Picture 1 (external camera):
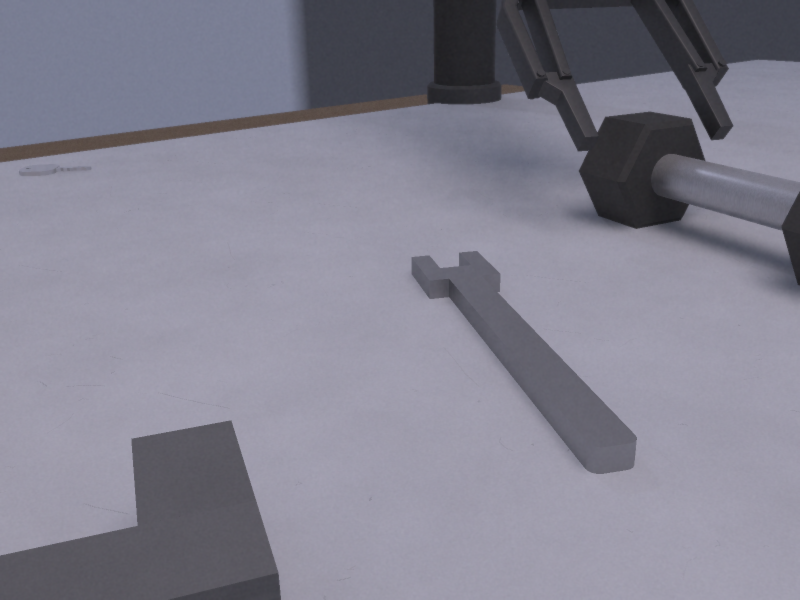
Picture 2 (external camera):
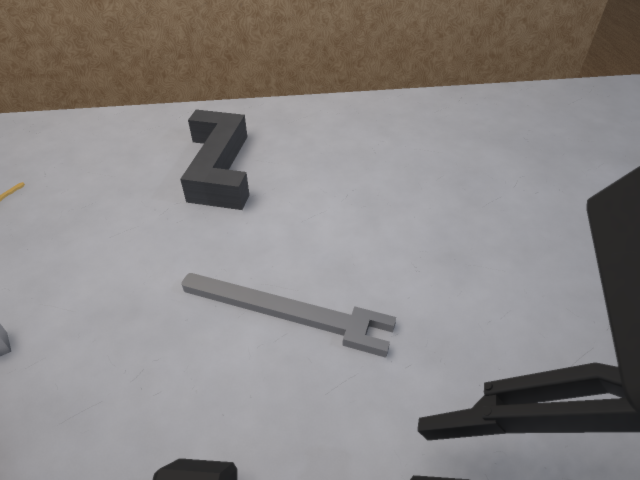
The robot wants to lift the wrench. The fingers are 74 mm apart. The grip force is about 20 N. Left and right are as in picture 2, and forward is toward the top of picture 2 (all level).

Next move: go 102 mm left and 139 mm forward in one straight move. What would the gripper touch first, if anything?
Nothing
